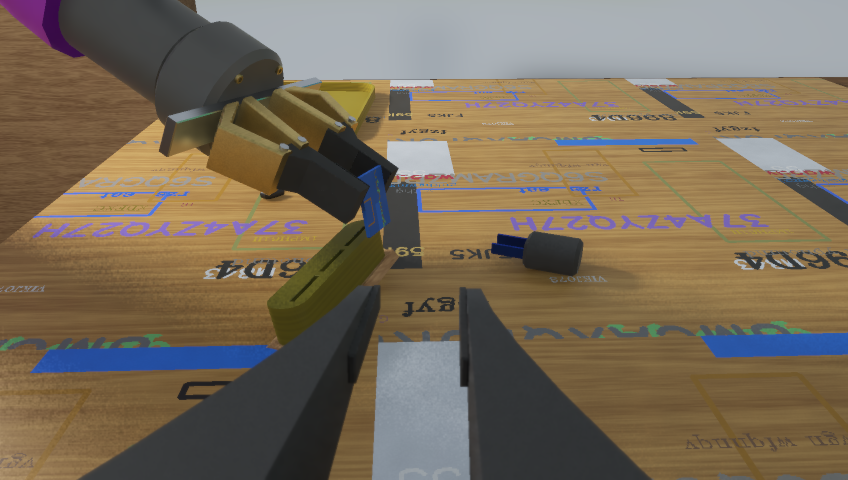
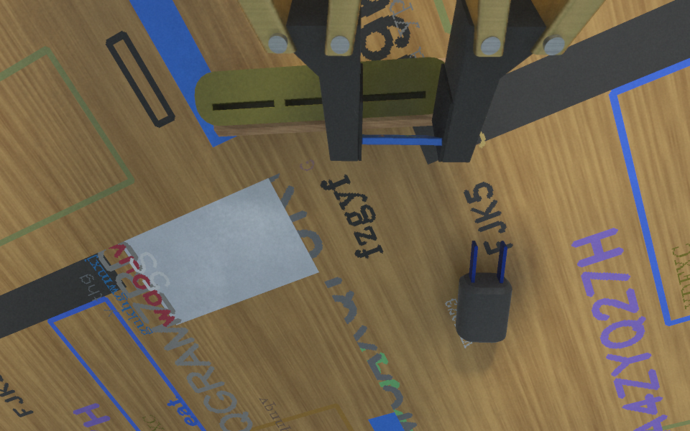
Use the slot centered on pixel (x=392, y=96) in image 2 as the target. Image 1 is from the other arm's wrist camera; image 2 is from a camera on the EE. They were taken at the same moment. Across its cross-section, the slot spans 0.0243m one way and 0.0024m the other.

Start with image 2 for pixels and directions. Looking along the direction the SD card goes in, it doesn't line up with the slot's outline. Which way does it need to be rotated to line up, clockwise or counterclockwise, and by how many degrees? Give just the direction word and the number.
counterclockwise 4
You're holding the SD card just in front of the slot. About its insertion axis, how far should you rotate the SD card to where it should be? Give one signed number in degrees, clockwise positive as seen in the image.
-4°
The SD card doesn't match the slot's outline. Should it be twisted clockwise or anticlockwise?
anticlockwise
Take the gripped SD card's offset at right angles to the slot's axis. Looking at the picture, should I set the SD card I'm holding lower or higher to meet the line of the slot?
higher
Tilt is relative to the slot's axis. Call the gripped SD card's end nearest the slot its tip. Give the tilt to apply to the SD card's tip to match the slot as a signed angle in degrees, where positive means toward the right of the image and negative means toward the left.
+4°
